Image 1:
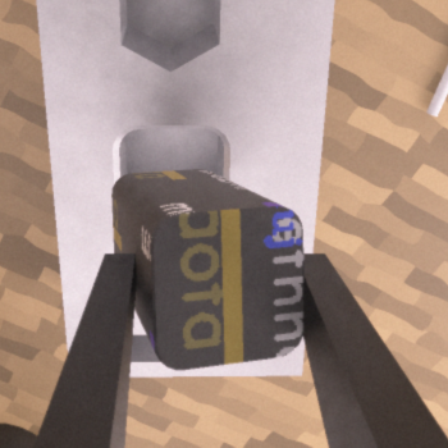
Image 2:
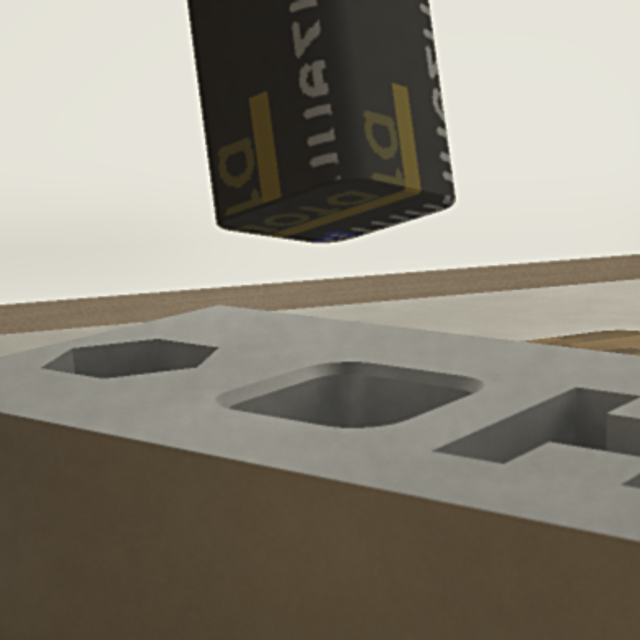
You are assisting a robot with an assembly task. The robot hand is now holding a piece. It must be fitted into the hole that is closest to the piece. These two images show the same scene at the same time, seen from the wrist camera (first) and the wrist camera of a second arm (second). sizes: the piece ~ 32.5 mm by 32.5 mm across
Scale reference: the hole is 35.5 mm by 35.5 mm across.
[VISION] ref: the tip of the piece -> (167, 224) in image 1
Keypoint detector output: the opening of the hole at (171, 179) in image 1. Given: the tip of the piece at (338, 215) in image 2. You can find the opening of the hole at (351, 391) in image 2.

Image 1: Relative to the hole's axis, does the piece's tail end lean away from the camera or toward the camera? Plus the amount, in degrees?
toward, 17 degrees
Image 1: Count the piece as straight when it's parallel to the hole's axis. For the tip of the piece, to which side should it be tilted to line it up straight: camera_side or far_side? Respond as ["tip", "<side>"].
["tip", "camera_side"]
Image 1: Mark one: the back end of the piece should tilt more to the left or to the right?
left
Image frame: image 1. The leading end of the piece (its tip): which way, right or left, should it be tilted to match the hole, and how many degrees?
Right, 12°
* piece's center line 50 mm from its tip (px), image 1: (214, 272)
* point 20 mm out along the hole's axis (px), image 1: (171, 207)
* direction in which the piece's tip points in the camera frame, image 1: [-0.22, -0.09, 0.97]
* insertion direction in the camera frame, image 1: [0.00, -0.38, 0.92]
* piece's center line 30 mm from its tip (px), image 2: (314, 42)
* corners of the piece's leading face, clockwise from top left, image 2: (205, 227), (347, 178), (466, 203), (330, 245)
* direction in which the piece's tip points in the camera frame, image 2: [0.14, 0.99, -0.03]
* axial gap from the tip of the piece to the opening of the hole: 31.1 mm
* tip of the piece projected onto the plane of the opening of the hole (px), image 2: (347, 393)
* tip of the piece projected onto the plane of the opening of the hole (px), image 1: (168, 179)
